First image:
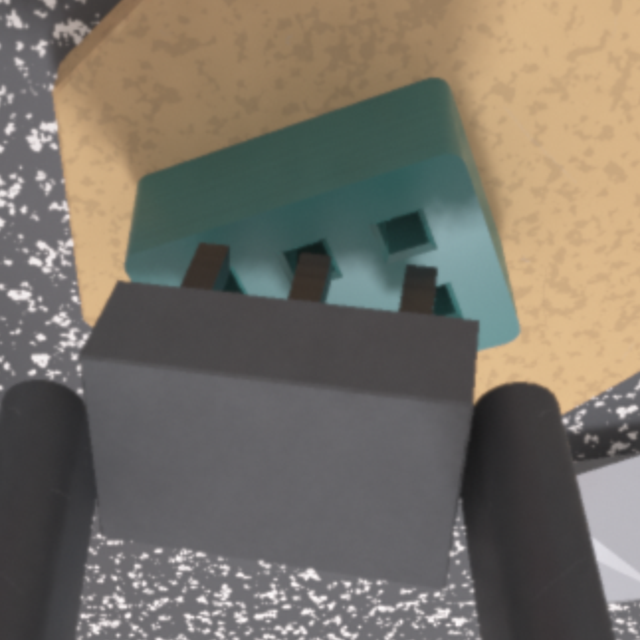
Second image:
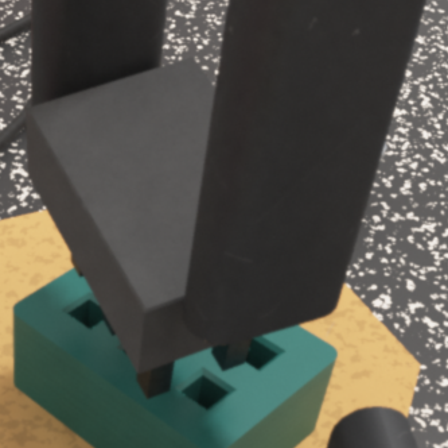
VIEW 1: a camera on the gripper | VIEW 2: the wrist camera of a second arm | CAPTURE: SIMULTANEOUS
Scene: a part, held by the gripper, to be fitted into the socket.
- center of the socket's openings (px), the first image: (325, 300)
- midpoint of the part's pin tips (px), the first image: (314, 310)
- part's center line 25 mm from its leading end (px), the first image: (276, 451)
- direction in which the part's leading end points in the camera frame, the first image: [0.21, -0.60, 0.77]
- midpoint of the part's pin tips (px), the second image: (154, 310)
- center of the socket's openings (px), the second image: (171, 329)
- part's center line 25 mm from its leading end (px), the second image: (168, 194)
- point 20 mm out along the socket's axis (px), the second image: (185, 227)
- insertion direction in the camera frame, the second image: [0.01, 0.70, 0.72]
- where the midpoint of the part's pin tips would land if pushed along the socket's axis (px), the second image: (150, 343)
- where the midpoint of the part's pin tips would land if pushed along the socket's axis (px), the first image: (313, 272)

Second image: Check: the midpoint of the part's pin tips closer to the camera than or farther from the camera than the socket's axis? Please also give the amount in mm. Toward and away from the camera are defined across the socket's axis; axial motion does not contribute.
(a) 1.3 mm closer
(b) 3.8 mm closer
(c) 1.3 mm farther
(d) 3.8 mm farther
b

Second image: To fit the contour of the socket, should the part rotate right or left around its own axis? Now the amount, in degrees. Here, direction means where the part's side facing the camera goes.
right, 21 degrees

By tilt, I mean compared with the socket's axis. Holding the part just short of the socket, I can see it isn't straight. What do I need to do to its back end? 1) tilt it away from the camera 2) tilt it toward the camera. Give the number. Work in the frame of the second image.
1

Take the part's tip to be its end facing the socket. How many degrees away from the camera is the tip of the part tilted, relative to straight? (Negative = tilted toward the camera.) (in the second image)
12°

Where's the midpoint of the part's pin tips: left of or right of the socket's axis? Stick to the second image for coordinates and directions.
left

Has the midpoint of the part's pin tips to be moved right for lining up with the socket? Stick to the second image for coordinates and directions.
yes
